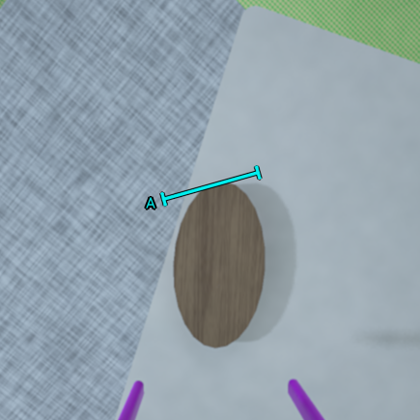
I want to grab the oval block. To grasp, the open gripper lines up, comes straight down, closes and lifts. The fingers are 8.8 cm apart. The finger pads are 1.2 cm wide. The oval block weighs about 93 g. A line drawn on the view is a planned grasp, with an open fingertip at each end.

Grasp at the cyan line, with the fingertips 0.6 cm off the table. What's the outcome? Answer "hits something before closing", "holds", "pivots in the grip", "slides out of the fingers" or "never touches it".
slides out of the fingers
